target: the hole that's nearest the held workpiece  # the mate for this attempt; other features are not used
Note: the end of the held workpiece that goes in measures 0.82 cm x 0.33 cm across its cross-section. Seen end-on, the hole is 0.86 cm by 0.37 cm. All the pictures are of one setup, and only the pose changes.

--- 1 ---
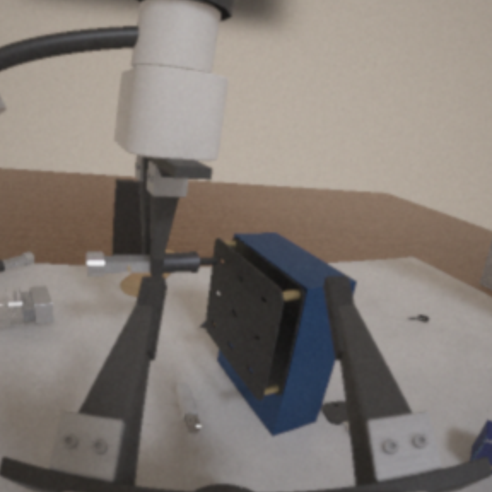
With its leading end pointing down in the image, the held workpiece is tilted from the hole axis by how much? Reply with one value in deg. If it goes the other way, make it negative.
0
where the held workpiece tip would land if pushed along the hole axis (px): (221, 260)

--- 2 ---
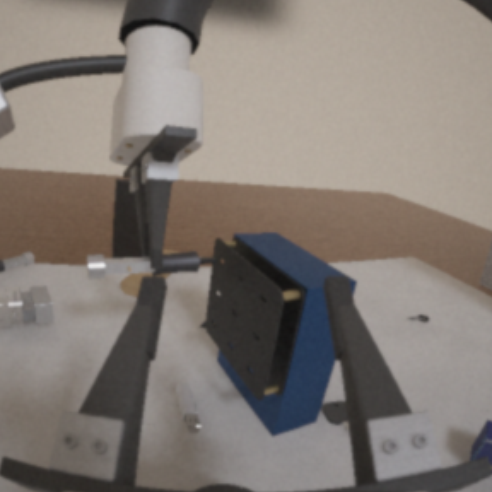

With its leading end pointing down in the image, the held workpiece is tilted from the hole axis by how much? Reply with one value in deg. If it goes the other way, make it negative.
-2
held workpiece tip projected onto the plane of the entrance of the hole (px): (220, 259)

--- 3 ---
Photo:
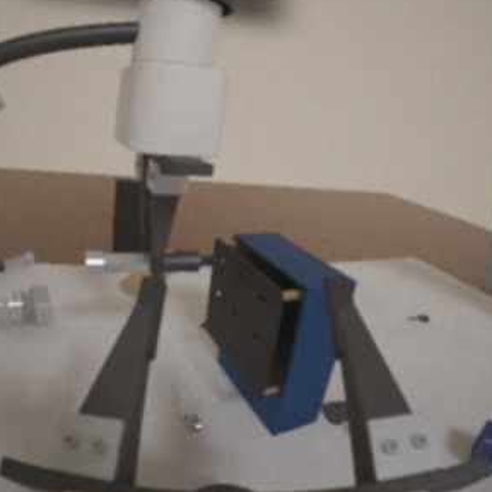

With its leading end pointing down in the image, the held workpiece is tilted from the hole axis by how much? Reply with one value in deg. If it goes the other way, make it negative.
0
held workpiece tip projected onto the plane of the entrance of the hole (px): (223, 259)

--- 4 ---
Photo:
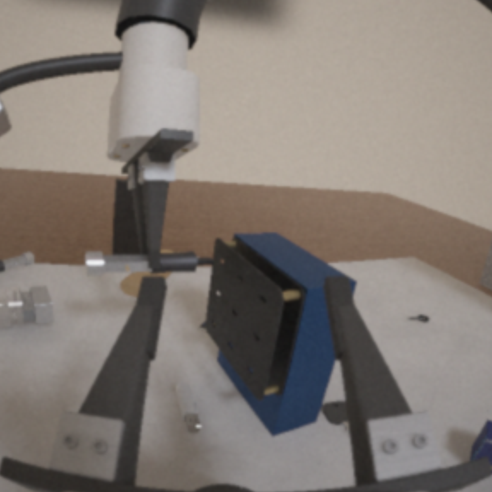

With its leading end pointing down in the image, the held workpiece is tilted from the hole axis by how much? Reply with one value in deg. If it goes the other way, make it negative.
0
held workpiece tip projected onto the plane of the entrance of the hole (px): (218, 260)

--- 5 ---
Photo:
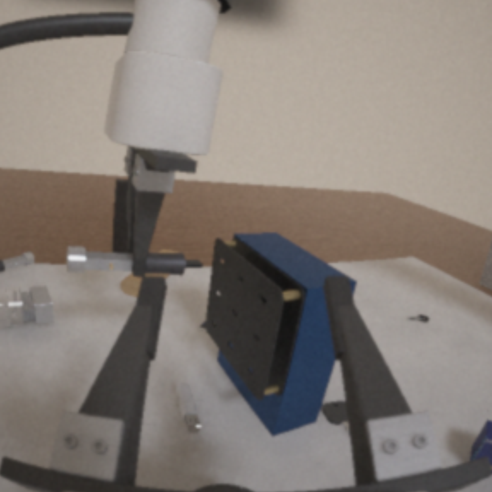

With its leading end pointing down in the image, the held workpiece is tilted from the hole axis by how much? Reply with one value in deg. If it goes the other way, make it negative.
3
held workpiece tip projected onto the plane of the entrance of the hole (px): (225, 263)

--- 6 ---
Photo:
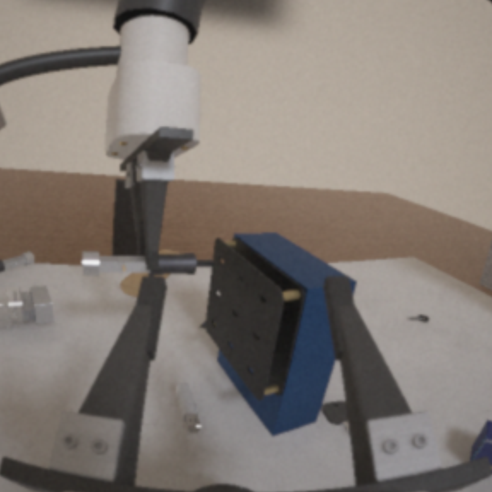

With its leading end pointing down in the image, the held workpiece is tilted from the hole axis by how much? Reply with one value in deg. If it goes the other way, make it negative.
1
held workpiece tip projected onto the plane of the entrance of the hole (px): (223, 262)

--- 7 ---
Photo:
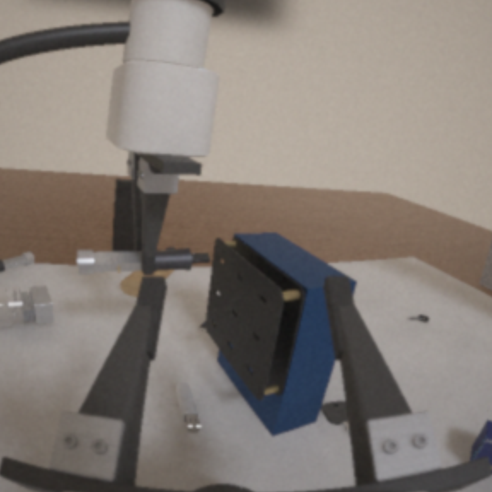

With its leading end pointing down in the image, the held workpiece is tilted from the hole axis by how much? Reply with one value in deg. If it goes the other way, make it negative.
-1
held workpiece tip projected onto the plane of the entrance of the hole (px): (223, 257)

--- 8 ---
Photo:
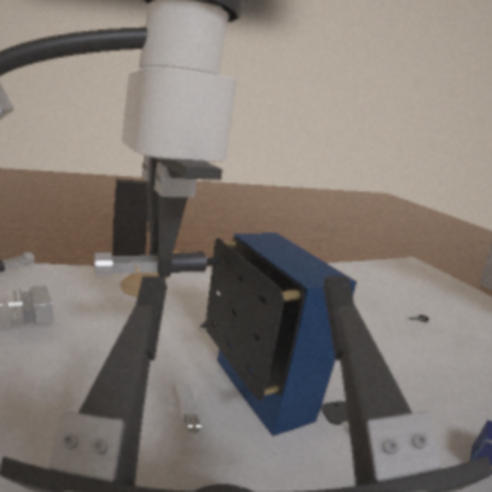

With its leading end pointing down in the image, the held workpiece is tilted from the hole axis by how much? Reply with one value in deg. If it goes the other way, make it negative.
0
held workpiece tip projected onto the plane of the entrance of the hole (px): (221, 260)
